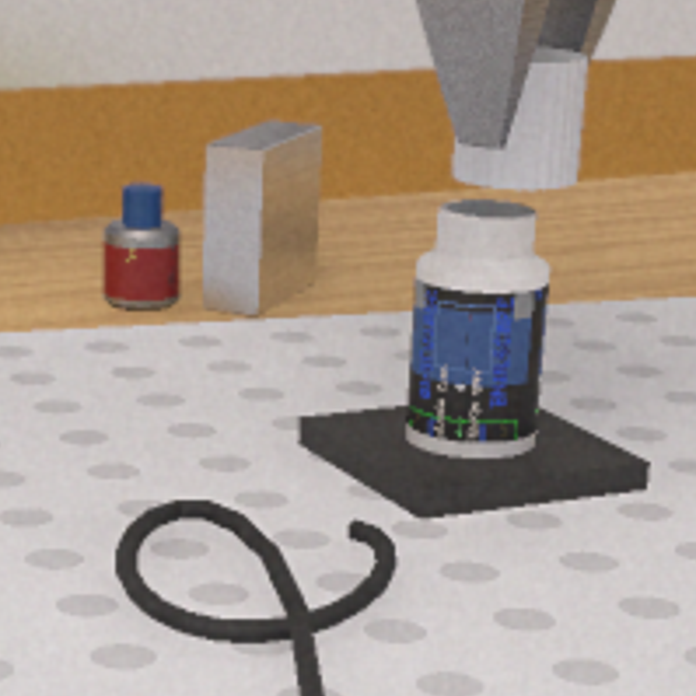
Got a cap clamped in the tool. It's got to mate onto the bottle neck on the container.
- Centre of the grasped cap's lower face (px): (514, 178)
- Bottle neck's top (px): (487, 208)
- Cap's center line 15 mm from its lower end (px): (519, 116)
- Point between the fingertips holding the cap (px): (510, 137)
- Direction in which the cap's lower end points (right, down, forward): [-0.02, 0.92, 0.39]
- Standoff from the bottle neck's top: 8 mm
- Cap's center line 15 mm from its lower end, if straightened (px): (519, 116)
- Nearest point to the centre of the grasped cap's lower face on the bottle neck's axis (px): (489, 177)
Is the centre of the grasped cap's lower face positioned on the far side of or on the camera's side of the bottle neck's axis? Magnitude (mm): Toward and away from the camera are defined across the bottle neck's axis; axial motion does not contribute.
Can't tell exactly from this view: somewhere between 15 mm to the camera's side and 4 mm to the far side. I'd look again from closer, or from another side.
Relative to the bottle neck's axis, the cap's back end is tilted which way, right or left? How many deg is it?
0.0 deg
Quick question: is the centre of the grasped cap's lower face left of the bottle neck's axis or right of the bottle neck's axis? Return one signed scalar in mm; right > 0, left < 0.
6
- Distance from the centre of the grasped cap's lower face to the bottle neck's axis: 6 mm
